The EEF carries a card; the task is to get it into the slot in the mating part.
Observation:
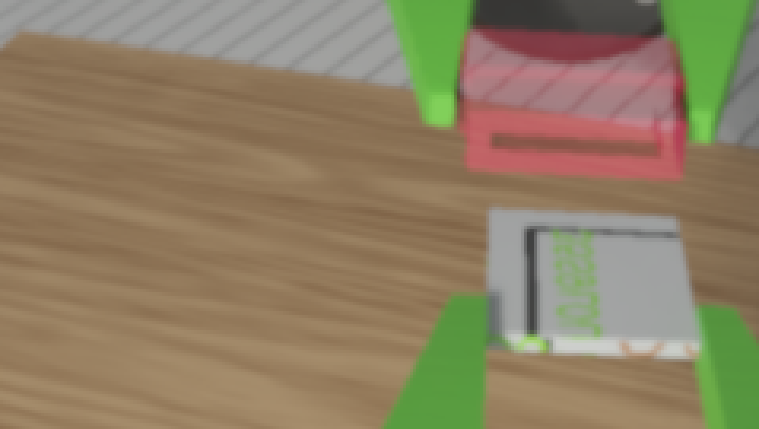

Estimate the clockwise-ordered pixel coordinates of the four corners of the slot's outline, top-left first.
(490,133), (662,142), (660,158), (489,149)
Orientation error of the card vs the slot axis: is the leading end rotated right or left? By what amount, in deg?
0.0°
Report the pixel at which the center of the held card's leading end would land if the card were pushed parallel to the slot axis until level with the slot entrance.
(576,145)
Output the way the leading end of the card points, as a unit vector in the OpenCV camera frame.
[0.02, -0.49, 0.87]
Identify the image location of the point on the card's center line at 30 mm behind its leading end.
(592,337)
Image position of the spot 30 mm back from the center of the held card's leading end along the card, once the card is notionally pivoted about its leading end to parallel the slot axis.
(592,337)
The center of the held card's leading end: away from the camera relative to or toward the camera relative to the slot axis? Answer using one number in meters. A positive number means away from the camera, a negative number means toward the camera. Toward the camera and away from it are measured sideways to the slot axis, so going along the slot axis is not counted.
0.0000
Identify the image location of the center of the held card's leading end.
(582,219)
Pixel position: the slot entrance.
(576,145)
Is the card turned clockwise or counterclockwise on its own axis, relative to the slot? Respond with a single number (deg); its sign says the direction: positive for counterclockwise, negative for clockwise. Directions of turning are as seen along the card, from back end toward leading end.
0.0
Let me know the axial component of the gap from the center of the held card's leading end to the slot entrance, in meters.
0.0239 m
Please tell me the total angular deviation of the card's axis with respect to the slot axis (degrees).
0.0°
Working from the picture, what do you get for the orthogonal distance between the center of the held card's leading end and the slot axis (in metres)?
0.0000 m
